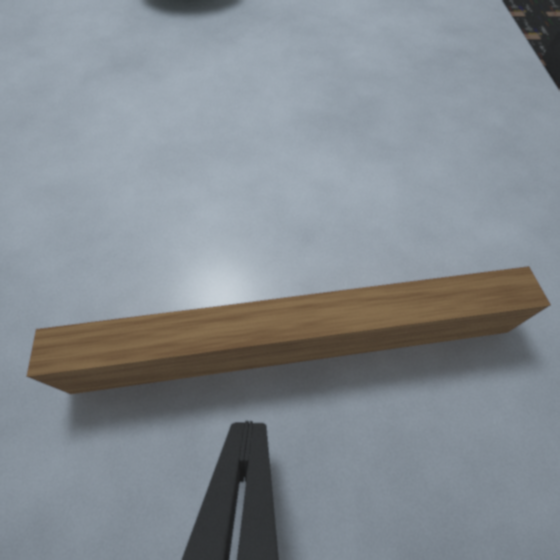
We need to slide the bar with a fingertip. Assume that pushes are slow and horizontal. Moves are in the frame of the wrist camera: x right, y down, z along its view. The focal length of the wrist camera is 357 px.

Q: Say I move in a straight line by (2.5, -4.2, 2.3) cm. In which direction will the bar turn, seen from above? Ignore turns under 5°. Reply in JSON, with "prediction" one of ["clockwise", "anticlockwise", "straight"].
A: {"prediction": "straight"}

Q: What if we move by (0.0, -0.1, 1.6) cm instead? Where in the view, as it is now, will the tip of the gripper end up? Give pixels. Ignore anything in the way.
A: (252, 411)

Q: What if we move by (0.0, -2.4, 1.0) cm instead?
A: (251, 354)

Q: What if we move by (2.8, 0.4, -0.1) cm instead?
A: (331, 445)
